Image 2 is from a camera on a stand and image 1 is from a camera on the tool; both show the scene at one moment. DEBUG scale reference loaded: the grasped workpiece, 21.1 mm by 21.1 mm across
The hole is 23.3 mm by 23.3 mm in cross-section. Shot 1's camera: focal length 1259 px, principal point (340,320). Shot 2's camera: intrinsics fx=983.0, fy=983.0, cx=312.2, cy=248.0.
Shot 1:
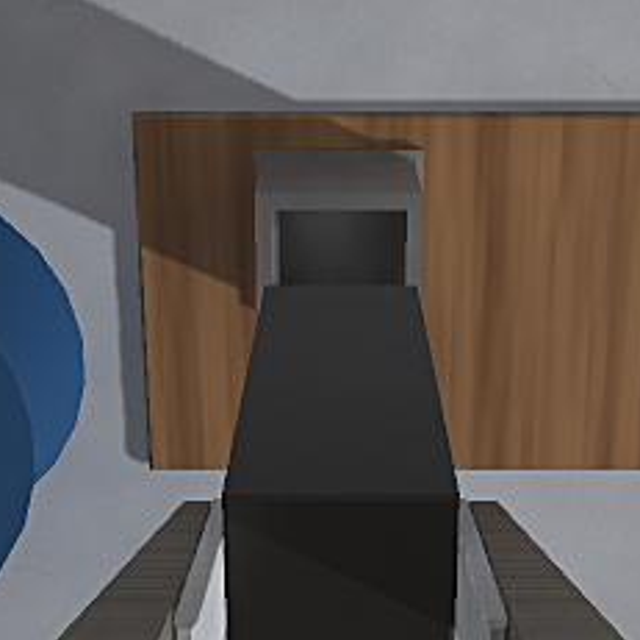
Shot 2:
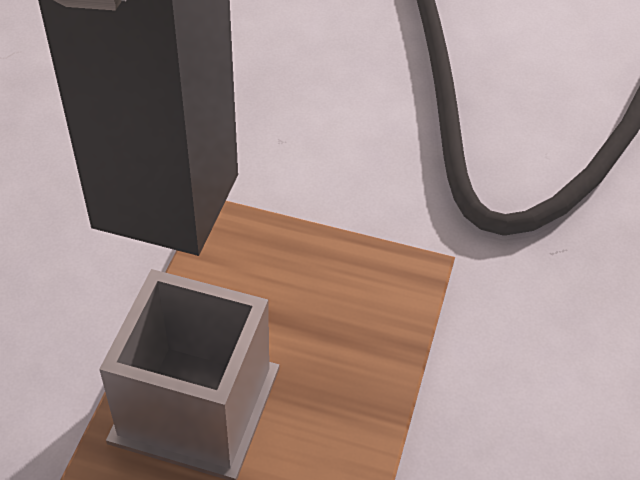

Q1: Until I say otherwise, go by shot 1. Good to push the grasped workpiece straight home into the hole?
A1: Yes. It's lined up and straight, so push it straight in.
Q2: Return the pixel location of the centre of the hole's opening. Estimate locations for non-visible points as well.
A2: (339,275)
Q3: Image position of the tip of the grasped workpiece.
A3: (340,356)
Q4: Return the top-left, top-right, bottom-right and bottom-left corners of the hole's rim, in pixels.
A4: (271,210), (407,210), (404,339), (273,339)
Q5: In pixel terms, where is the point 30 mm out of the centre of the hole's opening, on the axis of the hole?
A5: (338,330)
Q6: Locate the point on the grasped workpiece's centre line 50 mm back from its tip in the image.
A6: (340,517)
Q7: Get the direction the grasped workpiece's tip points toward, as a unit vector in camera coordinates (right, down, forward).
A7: [0.00, -0.31, 0.95]
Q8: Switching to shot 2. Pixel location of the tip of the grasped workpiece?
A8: (166,202)
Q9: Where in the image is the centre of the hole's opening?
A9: (186,333)
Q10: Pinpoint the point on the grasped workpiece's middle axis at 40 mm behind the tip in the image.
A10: (143,33)
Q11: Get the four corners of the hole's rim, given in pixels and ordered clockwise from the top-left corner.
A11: (157,280), (252,305), (217,390), (116,362)
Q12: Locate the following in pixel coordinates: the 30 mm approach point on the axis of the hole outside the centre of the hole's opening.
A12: (174,248)
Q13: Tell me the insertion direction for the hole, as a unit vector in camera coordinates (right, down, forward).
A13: [-0.02, 0.63, 0.78]
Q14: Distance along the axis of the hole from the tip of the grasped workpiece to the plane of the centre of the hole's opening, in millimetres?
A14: 43.3 mm
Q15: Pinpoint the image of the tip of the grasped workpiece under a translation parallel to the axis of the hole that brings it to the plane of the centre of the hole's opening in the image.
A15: (184,331)
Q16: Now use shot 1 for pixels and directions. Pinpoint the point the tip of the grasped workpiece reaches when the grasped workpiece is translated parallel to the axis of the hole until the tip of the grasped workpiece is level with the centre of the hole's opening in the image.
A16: (340,272)
